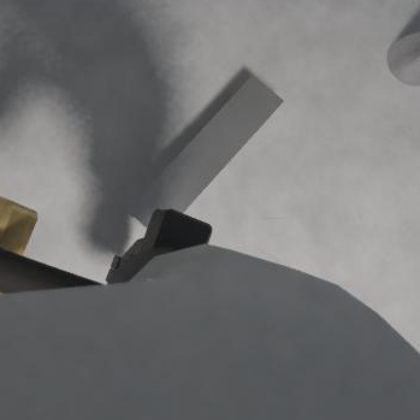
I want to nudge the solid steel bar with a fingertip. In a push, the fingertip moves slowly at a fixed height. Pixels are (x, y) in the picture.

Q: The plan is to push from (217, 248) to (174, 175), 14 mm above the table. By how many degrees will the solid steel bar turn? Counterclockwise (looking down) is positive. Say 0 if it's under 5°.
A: -25

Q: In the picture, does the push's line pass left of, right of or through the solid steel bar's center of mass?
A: Left of it

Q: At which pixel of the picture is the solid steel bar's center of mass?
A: (204, 158)
